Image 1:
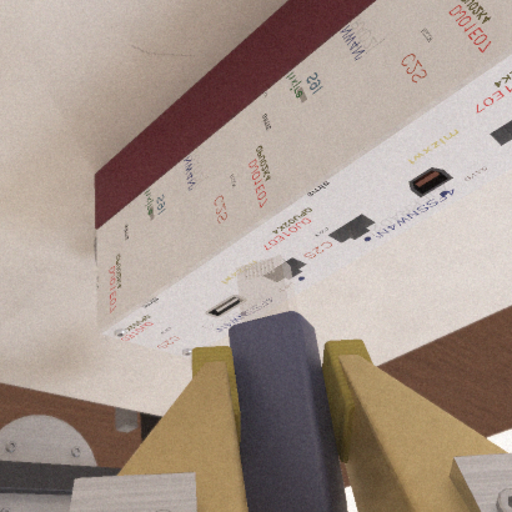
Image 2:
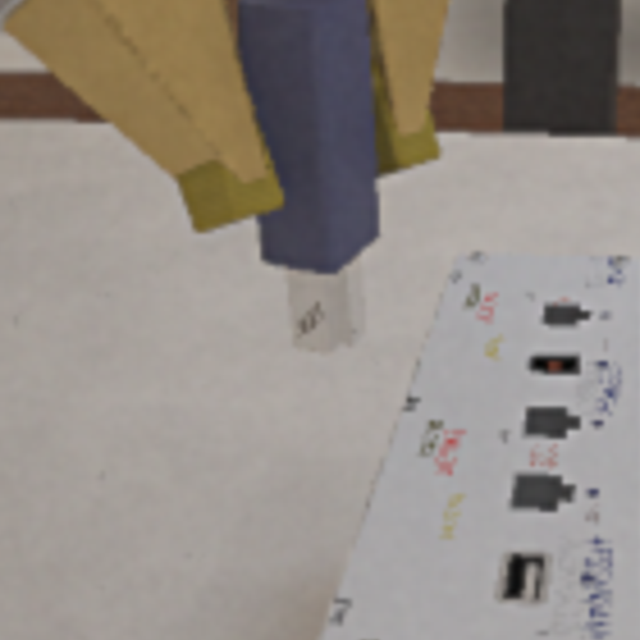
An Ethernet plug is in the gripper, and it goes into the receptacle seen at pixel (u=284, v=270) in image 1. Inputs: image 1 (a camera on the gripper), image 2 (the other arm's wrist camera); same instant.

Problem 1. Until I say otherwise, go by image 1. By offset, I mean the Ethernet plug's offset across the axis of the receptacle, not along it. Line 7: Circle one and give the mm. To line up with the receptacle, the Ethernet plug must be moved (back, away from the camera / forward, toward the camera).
Back, away from the camera, 37.2 mm

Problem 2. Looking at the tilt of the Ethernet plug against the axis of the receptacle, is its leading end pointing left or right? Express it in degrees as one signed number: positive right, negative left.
6

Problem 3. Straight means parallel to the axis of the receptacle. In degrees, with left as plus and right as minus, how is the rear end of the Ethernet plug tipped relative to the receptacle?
+6°

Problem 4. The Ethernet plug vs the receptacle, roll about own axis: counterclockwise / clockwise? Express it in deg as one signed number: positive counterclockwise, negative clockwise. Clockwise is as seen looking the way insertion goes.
-17

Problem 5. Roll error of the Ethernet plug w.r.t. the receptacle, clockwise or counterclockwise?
Clockwise

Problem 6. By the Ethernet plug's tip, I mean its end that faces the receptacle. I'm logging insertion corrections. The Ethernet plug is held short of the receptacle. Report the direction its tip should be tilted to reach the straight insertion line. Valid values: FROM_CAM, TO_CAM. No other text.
FROM_CAM

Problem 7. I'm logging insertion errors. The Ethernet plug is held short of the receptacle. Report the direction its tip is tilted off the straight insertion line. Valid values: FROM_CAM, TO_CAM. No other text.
TO_CAM
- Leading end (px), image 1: x=263, y=266
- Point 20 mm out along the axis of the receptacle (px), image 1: x=301, y=330
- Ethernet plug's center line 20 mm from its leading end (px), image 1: x=274, y=349
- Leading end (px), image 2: x=329, y=335
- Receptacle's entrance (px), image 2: x=536, y=491
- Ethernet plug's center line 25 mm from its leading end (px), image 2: x=317, y=188
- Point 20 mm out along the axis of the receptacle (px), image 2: x=538, y=371
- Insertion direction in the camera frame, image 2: [0.00, 0.89, 0.45]
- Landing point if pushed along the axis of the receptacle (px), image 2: x=334, y=440
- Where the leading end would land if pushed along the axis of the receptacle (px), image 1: x=248, y=206

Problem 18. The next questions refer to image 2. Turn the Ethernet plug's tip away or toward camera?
toward

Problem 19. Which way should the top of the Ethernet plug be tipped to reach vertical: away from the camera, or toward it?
away
